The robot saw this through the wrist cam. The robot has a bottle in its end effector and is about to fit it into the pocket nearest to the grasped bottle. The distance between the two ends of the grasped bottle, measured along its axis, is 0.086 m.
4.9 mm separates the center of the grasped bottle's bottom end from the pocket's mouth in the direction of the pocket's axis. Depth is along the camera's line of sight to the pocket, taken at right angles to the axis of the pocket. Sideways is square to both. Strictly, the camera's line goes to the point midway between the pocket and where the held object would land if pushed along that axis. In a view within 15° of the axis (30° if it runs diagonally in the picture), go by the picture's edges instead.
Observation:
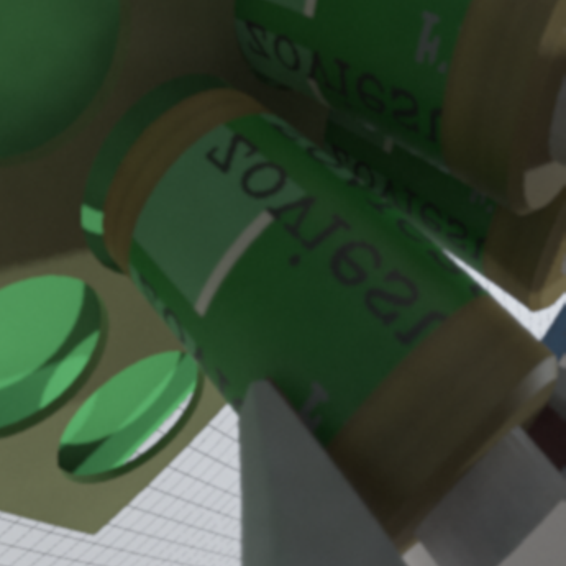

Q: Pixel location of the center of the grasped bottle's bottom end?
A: (183, 179)
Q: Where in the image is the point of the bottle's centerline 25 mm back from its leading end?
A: (268, 261)
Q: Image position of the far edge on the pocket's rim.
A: (225, 218)
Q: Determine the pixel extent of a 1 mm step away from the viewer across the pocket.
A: 3.4
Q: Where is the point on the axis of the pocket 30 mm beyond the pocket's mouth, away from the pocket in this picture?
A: (278, 260)
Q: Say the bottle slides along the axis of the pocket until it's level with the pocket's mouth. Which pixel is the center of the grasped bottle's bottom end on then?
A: (168, 168)
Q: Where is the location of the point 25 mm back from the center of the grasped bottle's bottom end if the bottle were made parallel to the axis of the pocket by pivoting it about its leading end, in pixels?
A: (273, 247)
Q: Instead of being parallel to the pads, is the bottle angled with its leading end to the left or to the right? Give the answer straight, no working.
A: Left
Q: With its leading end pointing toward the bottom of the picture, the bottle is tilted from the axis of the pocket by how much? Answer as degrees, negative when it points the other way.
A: -5
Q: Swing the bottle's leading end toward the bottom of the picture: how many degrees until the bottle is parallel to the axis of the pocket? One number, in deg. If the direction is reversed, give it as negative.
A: 5
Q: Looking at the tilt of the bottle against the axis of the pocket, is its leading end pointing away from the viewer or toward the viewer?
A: Toward
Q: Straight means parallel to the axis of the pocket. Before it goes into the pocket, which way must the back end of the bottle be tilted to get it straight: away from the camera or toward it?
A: The back end must be tilted 3° toward the camera.
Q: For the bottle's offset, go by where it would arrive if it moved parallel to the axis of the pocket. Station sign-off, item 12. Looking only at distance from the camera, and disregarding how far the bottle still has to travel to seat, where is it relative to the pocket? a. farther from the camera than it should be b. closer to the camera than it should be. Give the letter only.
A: b
